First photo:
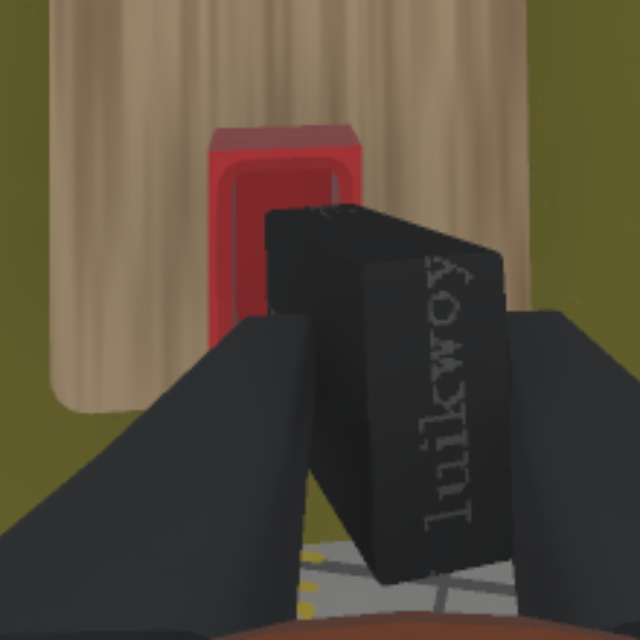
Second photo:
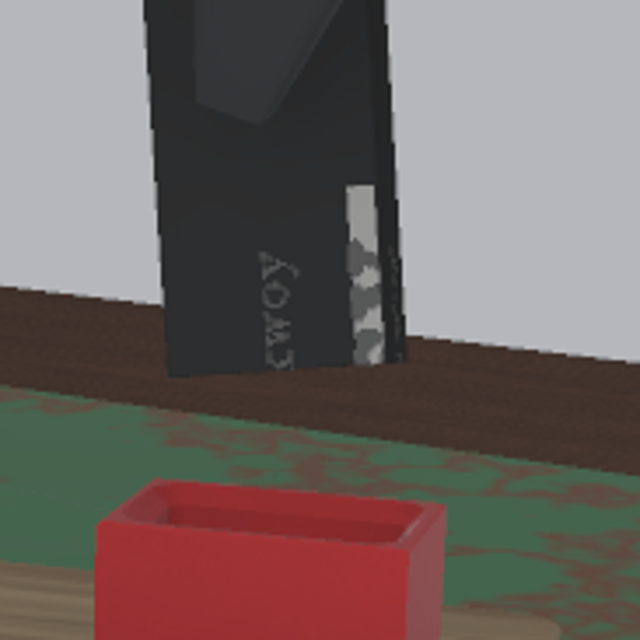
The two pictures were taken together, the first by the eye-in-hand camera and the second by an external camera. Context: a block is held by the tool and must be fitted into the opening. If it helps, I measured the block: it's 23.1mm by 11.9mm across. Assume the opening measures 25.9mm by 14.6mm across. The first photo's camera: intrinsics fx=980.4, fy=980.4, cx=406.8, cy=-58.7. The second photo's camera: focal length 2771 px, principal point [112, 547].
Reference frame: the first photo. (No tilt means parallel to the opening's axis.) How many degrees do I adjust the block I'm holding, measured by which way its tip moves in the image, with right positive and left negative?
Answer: 10°
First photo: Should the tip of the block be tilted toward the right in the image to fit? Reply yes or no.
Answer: yes
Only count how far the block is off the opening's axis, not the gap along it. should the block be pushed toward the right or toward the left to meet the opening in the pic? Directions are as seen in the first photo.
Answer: toward the left
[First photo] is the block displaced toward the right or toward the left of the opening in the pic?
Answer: toward the right
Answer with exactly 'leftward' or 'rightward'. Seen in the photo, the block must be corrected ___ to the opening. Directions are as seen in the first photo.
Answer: leftward
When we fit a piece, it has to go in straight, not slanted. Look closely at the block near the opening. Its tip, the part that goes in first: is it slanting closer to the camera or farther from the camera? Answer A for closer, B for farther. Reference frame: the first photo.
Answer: B
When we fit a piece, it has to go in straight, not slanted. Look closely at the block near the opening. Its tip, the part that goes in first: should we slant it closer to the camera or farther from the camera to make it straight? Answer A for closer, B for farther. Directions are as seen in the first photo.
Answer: A
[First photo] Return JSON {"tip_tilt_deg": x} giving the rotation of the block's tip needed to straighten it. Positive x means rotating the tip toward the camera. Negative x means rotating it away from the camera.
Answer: {"tip_tilt_deg": 7}
